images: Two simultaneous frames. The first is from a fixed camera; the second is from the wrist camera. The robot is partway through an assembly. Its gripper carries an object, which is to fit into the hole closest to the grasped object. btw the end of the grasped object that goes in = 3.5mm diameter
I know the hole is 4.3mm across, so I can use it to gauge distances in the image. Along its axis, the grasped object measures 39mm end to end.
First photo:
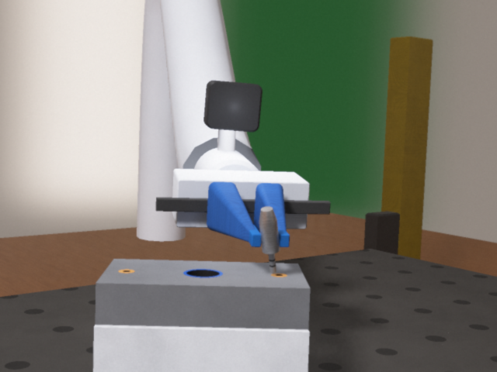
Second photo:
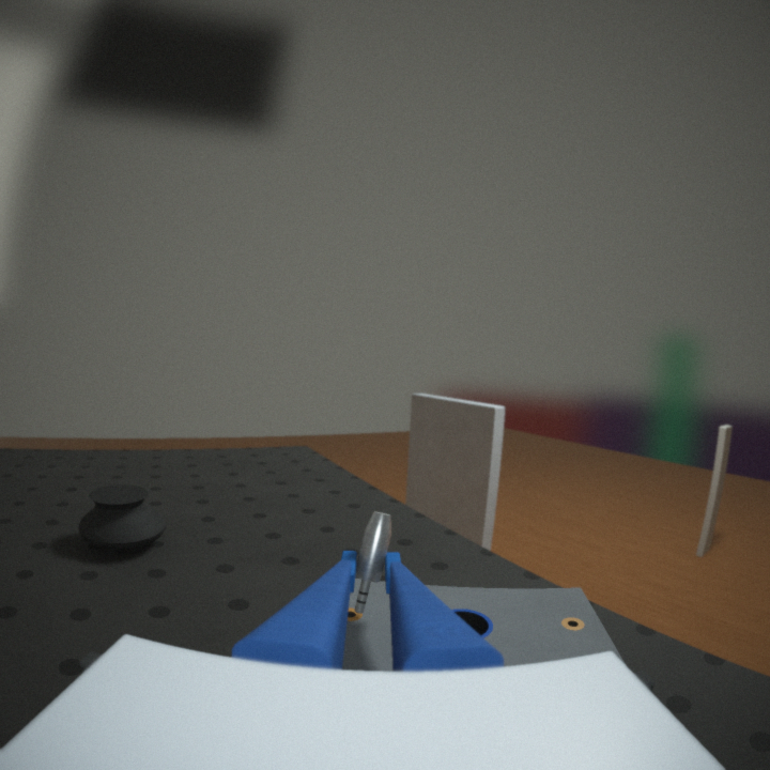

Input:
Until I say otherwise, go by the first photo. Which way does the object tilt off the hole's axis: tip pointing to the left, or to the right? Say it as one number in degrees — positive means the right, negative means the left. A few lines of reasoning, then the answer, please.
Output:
Tip at (273, 272)
30 mm back along its center line: (268, 223)
If it were straight, that would be at (275, 218)
The difference has a component of 6.8 px to the left
At about 1.84 px/mm, that's 6.8 / 1.84 = 3.7 mm
Its rear end leans asin(3.7 / 30) = 7° that way, so its tip points to the right
Answer: 7

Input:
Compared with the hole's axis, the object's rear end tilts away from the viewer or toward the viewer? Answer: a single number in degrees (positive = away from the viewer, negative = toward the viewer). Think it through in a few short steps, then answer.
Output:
If it were straight, the object would be seen about 78° from end-on
It's seen about 60° from end-on
Its rear end leans 78 - 60 = 18° toward the viewer, so its tip points away from the viewer
Answer: -18

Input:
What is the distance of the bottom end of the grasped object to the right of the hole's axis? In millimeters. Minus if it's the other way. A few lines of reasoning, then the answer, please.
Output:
Tip at (273, 272), hole at (279, 275)
Gap along the axis ≈ 1.6 mm
Pushed straight in, it lands at (273, 275)
Its miss has a component of 5.7 px to the left
Scale that way ≈ 1.81 px/mm
Offset = 5.7 / 1.81 = 3.1 mm
Answer: -3.1
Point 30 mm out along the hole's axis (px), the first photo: (281, 221)
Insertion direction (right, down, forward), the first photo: [-0.03, 0.99, 0.10]
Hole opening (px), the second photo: (350, 614)
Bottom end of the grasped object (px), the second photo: (358, 612)
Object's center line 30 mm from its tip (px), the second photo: (377, 536)
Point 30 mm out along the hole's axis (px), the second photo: (351, 543)
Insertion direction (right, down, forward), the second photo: [-0.05, 1.00, 0.06]
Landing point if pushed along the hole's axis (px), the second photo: (358, 615)

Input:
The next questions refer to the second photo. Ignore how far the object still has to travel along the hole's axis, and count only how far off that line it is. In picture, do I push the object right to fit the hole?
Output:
No

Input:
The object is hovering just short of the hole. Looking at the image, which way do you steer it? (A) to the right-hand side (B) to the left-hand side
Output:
B

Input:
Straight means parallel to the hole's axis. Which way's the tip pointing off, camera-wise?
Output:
Toward the camera.

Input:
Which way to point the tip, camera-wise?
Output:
Away from the camera.
